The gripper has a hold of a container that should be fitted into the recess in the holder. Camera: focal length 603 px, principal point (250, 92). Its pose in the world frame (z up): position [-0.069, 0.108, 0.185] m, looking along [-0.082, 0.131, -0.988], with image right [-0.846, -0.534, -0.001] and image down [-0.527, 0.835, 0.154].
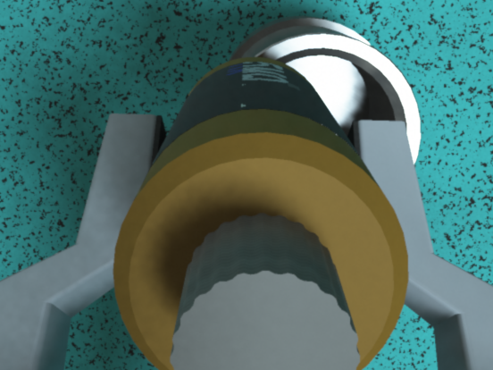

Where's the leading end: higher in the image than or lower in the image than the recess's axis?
Higher
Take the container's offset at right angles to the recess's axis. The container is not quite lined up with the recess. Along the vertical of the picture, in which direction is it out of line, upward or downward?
Upward
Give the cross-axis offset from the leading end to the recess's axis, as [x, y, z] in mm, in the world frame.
[-14.1, -5.1, 0.0]
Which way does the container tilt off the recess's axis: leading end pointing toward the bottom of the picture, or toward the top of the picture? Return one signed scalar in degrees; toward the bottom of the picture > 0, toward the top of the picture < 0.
-1
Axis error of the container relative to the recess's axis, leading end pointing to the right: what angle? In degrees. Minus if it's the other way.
0
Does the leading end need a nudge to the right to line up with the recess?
Yes
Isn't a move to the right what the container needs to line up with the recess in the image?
Yes
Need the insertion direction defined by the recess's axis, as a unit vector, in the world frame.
[0.00, 0.00, -1.00]
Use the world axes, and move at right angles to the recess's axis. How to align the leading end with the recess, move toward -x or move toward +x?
-x
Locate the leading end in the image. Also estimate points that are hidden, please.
(253, 128)
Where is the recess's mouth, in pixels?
(319, 135)
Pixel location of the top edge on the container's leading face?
(253, 65)
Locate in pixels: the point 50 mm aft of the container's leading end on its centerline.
(258, 221)
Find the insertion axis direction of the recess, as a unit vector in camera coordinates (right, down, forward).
[0.00, -0.15, 0.99]
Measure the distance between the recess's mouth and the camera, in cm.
13.5 cm
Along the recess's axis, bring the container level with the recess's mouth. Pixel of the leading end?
(253, 121)
